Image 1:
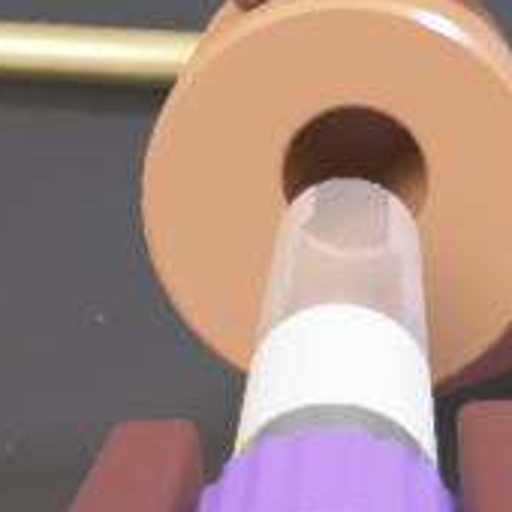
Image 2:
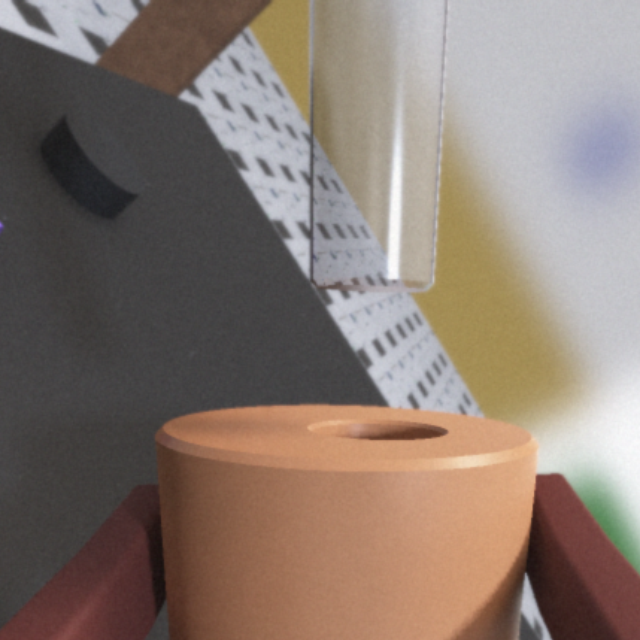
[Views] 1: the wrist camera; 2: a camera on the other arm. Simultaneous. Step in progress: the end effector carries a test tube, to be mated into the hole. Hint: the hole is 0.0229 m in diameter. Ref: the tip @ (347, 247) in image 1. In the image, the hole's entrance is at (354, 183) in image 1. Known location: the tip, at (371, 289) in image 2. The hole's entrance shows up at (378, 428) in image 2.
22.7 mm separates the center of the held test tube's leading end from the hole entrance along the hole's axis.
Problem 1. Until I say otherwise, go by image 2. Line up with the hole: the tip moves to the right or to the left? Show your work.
Tip at (371, 289), hole at (378, 428)
Gap along the axis ≈ 22.7 mm
Pushed straight in, it lands at (367, 427)
Its miss has a component of 10.7 px to the left
Scale that way ≈ 5.75 px/mm
Offset = 10.7 / 5.75 = 1.9 mm
Answer: right
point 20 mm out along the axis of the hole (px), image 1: (352, 225)
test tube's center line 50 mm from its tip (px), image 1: (338, 403)
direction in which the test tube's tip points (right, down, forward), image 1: [0.00, -0.53, 0.85]
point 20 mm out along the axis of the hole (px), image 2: (382, 306)
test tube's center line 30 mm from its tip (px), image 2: (377, 76)
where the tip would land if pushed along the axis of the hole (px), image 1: (350, 197)

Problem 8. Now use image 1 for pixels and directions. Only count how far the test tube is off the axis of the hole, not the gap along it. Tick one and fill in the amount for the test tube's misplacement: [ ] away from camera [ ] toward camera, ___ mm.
Away from camera, 2.2 mm

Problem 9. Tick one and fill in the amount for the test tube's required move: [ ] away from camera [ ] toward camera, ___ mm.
Toward camera, 2.2 mm
